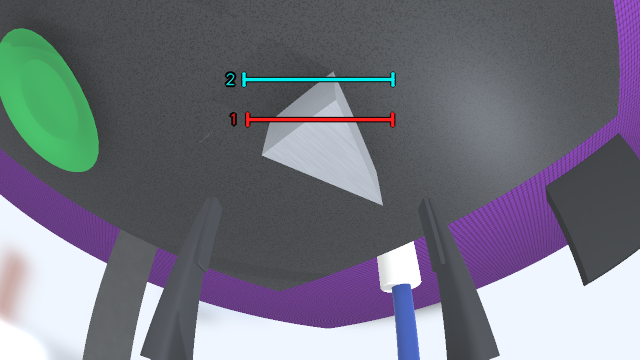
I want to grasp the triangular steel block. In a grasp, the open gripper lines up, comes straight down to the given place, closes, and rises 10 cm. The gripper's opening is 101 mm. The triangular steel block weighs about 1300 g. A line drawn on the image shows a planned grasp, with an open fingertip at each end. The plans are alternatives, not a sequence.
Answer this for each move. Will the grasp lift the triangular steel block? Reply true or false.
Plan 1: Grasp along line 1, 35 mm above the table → false
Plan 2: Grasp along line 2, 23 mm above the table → false
